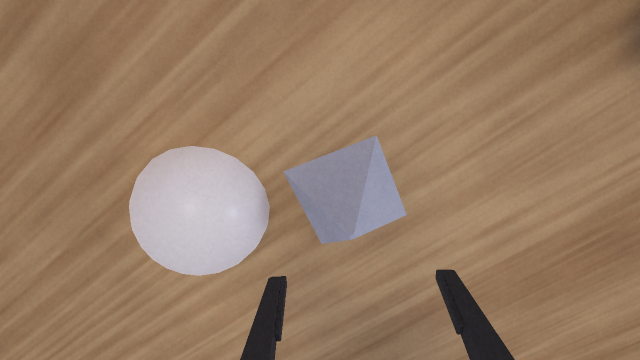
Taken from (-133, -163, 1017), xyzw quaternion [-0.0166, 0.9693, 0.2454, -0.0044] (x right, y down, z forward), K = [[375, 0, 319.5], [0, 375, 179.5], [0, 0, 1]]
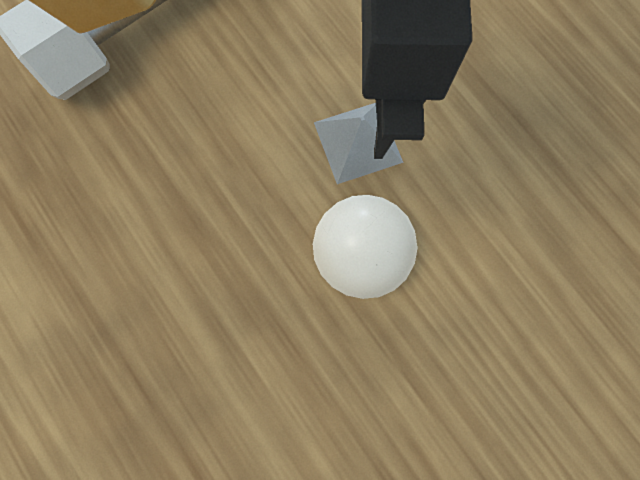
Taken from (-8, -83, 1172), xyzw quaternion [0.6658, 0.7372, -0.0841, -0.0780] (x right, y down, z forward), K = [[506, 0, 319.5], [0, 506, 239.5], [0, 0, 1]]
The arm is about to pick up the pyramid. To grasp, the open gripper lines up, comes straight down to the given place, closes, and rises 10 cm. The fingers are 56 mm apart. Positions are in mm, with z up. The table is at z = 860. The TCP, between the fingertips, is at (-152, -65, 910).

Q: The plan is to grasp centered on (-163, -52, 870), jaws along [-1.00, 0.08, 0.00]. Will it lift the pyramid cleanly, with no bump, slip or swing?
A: No.
